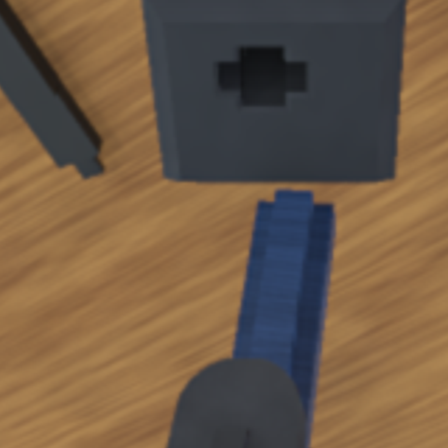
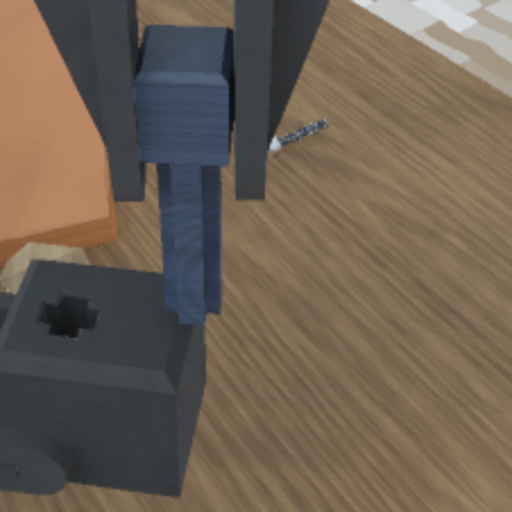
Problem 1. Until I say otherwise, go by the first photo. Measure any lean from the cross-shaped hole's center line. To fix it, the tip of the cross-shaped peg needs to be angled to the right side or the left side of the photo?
It needs to be angled to the left side.

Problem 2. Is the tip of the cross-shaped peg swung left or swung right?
It's swung right.

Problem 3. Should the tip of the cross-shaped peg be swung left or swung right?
It should be swung left.

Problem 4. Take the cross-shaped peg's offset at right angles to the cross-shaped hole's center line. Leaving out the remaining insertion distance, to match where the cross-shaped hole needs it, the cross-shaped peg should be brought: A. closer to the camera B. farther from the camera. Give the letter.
A

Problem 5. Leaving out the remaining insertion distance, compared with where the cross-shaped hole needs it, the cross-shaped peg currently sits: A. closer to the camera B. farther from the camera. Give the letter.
B

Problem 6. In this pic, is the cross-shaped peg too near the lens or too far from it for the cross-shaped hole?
Too far

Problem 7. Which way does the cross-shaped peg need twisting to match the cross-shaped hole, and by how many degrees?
Clockwise, 4°

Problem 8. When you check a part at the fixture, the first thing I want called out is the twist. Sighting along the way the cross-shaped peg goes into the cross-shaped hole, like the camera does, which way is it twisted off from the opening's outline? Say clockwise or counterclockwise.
counterclockwise

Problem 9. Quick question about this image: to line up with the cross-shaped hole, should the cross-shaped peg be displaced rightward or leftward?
It should be displaced leftward.

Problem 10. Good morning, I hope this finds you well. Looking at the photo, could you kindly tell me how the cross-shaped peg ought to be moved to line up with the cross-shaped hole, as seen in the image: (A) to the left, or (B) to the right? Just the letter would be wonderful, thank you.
A

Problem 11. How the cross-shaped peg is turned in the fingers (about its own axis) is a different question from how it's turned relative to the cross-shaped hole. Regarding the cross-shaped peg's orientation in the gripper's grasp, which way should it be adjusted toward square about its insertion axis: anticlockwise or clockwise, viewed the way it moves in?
Anticlockwise
